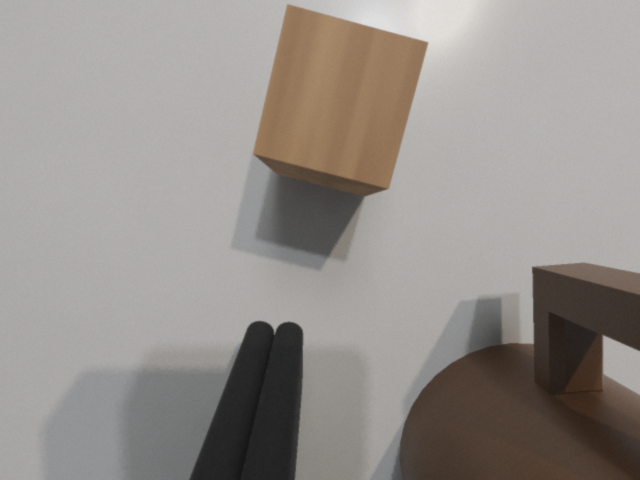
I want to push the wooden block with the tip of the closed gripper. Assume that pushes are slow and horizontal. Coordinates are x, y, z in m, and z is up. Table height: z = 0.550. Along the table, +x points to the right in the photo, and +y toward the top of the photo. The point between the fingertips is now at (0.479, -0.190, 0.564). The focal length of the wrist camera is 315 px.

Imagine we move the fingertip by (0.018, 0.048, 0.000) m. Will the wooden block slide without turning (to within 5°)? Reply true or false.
false
